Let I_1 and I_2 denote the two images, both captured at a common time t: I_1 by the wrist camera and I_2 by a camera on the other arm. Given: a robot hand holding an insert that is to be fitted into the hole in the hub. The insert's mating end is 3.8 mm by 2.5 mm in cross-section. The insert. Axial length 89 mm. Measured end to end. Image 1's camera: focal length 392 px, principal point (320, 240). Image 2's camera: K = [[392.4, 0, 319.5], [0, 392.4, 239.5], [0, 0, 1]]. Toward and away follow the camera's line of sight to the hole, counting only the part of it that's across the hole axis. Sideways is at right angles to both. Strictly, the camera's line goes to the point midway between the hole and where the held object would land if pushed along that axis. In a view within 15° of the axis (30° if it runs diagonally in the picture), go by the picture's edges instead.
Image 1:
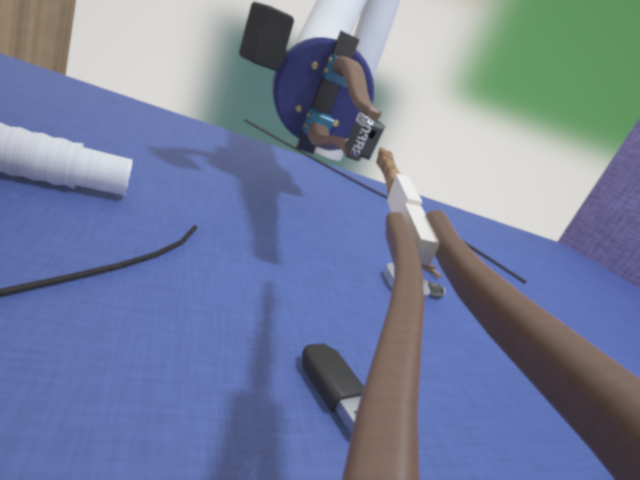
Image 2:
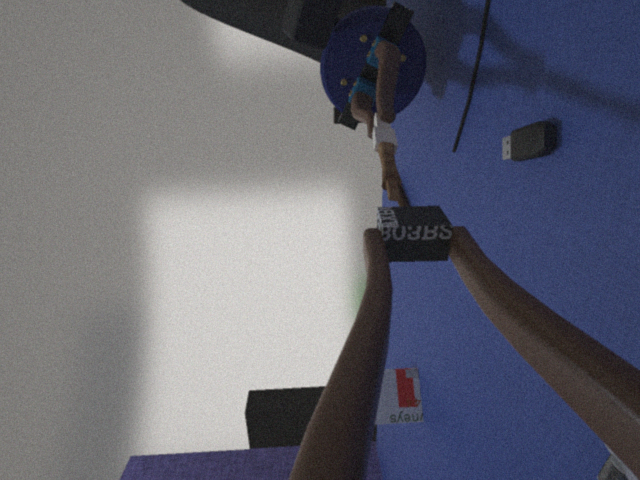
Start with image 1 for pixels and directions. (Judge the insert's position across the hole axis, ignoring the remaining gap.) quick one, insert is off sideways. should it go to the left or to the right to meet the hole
to the right
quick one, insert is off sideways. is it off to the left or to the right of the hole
to the left
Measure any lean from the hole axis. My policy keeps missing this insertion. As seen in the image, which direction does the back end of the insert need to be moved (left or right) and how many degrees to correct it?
Right, 8.9 degrees
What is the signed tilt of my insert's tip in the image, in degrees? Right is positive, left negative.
8.9°
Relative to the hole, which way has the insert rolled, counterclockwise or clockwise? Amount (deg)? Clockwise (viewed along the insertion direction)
counterclockwise, 9.3 degrees
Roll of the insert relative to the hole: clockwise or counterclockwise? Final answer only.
counterclockwise
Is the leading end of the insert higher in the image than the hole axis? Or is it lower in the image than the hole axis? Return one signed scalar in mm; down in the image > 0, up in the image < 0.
2.3
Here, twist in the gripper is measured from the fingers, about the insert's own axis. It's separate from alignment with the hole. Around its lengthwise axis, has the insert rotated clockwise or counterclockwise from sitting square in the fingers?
clockwise
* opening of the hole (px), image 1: (371, 134)
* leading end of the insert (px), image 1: (381, 150)
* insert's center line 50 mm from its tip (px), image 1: (399, 193)
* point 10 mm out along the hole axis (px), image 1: (377, 140)
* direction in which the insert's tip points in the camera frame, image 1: [0.01, -0.48, 0.88]
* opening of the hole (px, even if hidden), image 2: (395, 221)
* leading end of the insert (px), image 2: (394, 198)
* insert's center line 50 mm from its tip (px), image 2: (385, 144)
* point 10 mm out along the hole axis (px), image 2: (390, 208)
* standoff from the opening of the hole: 19.9 mm
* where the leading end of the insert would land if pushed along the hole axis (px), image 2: (403, 221)
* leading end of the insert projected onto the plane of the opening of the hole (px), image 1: (369, 139)
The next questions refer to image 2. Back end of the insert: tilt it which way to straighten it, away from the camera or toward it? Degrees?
Away from the camera, 6.4°
